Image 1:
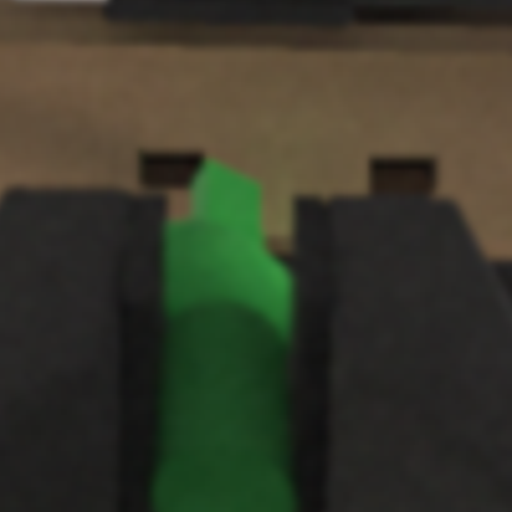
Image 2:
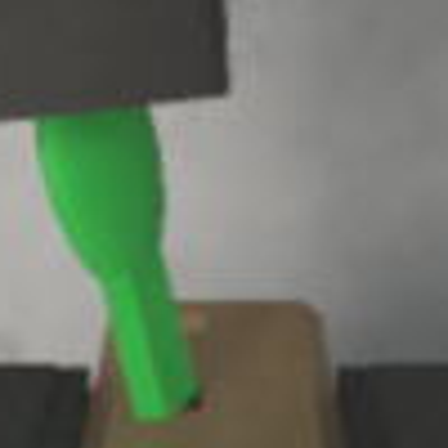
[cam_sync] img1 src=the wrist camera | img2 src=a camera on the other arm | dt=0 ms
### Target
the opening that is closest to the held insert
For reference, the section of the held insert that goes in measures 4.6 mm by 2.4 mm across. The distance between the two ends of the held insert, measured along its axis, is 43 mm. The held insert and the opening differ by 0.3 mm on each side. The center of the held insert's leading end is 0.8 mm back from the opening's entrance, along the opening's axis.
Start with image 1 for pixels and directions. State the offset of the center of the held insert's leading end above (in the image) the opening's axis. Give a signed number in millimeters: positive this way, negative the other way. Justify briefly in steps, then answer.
Tip at (227, 183), opening at (171, 169)
Gap along the axis ≈ 0.8 mm
Pushed straight in, it lands at (227, 181)
Its miss has a component of 11.5 px toward the bottom of the picture
Scale that way ≈ 12.97 px/mm
Offset = 11.5 / 12.97 = 0.9 mm
Final answer: -0.9
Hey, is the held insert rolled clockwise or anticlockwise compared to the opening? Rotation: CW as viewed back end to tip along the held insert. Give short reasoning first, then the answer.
Across its tip, its midline runs from (200, 170) to (253, 196)
Matched to the opening, that would run from (197, 182) to (257, 184)
So it's rolled about 27° clockwise
Final answer: clockwise
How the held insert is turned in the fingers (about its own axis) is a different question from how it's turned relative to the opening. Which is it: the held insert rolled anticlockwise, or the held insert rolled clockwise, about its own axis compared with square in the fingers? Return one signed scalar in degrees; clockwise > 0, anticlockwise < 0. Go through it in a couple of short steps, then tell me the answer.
Across its tip, its midline runs from (200, 170) to (253, 196)
Square in the fingers, that would run from (197, 182) to (257, 184)
So it's rolled about 28° clockwise
Final answer: +28
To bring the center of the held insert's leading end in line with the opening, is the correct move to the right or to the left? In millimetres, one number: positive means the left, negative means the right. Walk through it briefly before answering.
Tip at (227, 183), opening at (171, 169)
Gap along the axis ≈ 0.8 mm
Pushed straight in, it lands at (227, 181)
Its miss has a component of 55.6 px to the right
Scale that way ≈ 13.15 px/mm
Offset = 55.6 / 13.15 = 4.2 mm
Final answer: +4.2
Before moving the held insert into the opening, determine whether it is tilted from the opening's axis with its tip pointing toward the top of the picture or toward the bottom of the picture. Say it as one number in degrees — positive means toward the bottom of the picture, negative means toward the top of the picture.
-14
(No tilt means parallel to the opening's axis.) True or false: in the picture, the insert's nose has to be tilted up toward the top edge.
False
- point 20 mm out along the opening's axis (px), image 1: (162, 224)
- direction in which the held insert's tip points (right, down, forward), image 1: [0.01, -0.33, 0.94]
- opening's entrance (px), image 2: (181, 396)
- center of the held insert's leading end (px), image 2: (168, 406)
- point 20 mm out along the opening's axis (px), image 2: (179, 117)
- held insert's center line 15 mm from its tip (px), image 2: (113, 198)
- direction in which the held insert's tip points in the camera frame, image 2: [0.23, 0.95, 0.22]
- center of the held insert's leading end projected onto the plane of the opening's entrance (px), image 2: (168, 417)
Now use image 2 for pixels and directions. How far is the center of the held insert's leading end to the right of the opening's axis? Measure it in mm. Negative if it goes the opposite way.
-0.9
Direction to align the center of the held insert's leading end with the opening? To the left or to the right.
right
